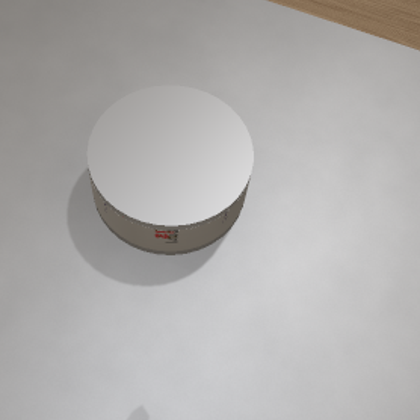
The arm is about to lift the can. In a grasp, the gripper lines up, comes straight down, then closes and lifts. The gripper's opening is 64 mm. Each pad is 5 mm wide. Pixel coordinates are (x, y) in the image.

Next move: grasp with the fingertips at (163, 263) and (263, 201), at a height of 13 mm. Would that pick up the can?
No.
